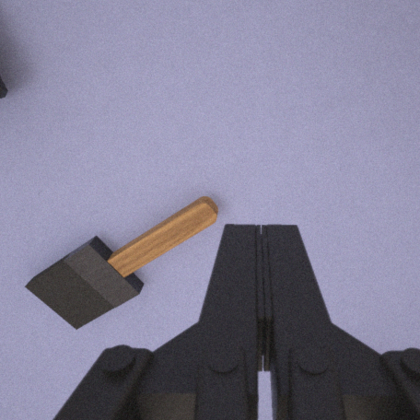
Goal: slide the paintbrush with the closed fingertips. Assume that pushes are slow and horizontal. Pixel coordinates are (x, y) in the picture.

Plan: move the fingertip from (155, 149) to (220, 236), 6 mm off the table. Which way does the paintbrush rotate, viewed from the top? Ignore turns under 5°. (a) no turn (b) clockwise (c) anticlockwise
b
